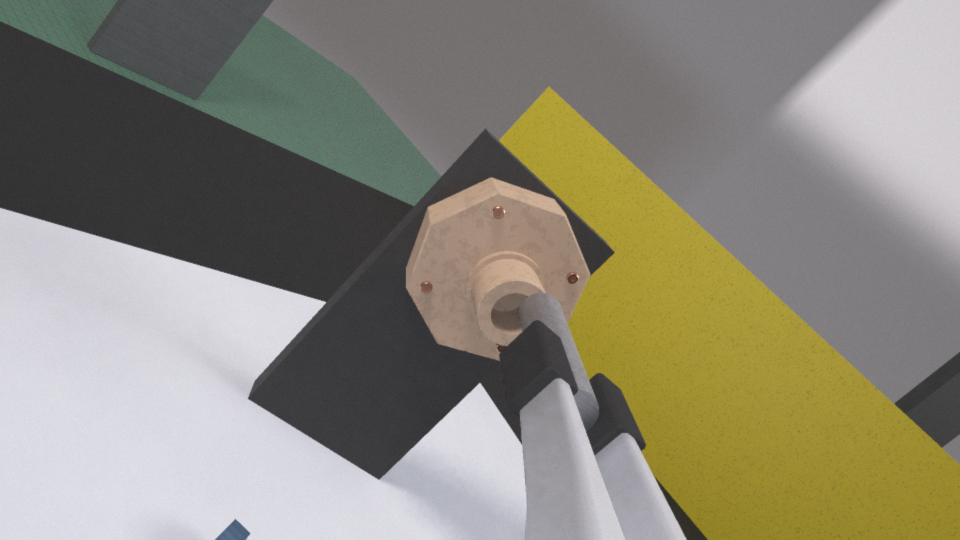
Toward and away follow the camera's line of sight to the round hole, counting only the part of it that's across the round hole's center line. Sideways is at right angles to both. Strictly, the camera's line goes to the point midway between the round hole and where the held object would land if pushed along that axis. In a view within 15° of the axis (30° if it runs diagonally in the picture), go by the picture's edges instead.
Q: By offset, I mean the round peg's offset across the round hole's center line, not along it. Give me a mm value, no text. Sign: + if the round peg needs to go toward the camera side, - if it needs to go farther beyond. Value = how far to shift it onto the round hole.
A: -2.4
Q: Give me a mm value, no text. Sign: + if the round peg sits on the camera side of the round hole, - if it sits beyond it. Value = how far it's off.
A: 2.4
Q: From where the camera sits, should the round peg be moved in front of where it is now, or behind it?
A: behind
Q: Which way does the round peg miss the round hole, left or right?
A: right
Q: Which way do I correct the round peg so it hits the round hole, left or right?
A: left
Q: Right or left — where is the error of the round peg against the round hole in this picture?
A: Right
